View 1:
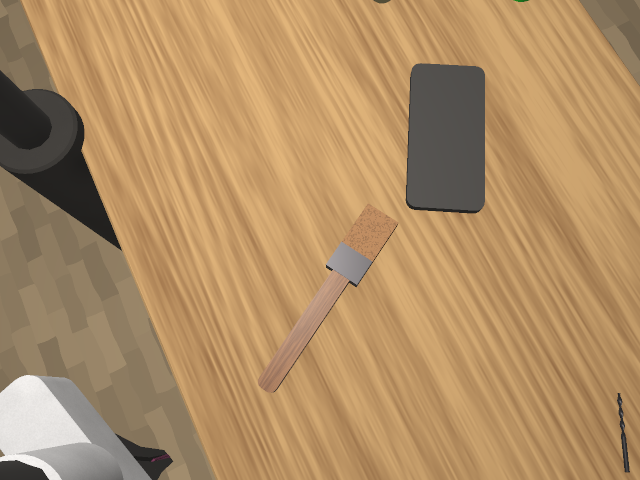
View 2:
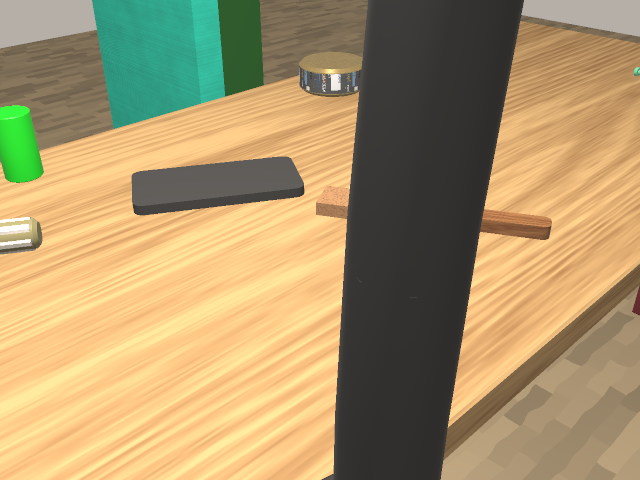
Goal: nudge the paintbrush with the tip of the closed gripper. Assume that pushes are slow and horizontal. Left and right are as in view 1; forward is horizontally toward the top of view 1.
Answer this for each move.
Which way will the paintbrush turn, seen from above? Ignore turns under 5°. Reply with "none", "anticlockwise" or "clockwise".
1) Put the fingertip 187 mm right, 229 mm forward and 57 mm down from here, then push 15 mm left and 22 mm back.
none
